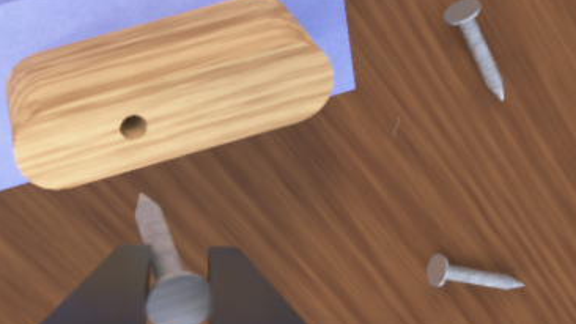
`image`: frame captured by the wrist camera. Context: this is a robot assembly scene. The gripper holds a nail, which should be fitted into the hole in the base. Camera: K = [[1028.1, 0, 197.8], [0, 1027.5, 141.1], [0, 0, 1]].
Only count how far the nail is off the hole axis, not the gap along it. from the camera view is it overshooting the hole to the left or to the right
to the left

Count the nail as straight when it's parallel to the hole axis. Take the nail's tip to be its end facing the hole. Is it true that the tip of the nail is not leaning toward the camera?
Yes

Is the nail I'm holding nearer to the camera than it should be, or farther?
It's nearer than it should be.

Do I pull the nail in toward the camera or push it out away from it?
Push it out away from the camera, 0.9 mm.

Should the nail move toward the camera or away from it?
away
